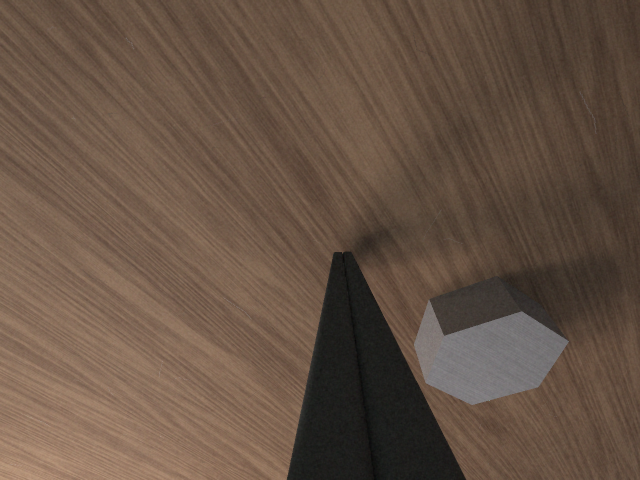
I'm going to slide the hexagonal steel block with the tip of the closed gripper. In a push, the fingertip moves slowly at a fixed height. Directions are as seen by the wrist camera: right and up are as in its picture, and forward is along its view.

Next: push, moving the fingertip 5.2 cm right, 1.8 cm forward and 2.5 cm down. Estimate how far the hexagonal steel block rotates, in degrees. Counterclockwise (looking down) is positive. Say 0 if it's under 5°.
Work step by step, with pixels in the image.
The push goes from (342, 266) to (448, 316).
In the image, it goes mostly right.
The center of mass is at (483, 343). Projected to the push's height, it's at (478, 331).
The push's line passes through the center of mass.
Pushing right, through the center of mass, slides it with almost no turn.
Answer: 0

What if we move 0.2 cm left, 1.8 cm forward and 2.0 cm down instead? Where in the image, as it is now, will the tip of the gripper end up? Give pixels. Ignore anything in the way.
(334, 305)
